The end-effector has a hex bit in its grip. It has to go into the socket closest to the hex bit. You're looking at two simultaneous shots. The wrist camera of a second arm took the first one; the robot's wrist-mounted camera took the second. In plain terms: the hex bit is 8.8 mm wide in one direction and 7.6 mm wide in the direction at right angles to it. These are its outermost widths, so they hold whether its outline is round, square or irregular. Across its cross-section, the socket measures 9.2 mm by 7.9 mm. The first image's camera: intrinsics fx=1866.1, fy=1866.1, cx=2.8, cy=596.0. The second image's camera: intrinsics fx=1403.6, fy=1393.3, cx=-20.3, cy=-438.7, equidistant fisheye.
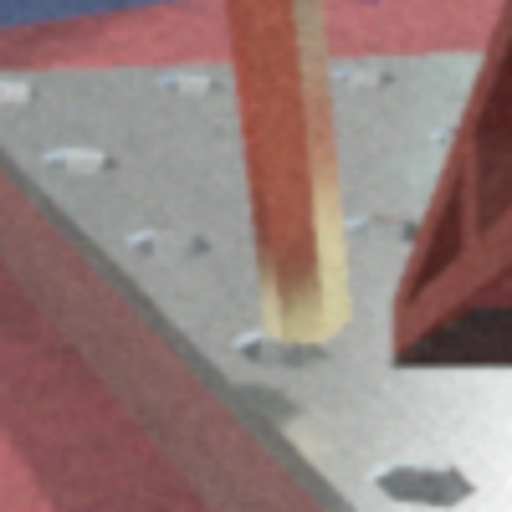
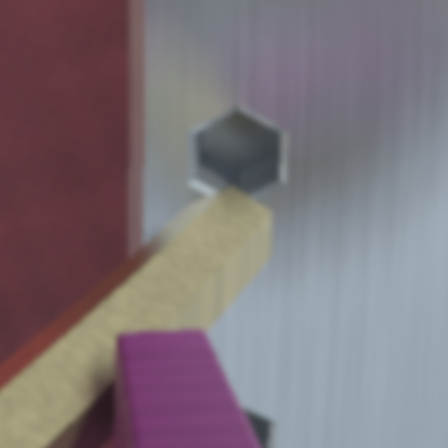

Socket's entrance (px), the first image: (280, 348)
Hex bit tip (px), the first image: (308, 327)
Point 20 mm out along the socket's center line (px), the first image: (306, 164)
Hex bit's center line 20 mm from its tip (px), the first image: (288, 144)
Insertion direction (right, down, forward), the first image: [-0.05, 0.85, 0.52]
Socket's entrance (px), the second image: (237, 158)
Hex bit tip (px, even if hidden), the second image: (231, 229)
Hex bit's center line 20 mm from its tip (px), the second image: (152, 309)
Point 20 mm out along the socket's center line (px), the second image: (226, 228)
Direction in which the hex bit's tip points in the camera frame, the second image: [0.46, 0.12, 0.88]
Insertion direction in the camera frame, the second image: [0.22, 0.14, 0.97]
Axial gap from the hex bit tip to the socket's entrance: 4.8 mm
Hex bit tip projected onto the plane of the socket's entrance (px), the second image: (234, 212)
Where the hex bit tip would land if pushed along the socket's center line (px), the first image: (301, 370)
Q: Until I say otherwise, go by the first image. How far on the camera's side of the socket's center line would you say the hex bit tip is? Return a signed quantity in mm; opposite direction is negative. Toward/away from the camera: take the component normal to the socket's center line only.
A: 4.8
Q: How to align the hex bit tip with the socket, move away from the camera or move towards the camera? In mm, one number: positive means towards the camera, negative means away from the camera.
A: -4.8
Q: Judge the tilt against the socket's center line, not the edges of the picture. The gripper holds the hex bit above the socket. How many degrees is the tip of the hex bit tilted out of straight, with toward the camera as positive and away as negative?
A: -7°
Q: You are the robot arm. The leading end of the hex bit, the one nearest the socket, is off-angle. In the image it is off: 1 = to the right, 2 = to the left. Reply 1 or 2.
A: 1
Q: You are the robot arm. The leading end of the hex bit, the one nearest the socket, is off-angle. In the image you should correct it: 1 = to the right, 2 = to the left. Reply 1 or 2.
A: 2
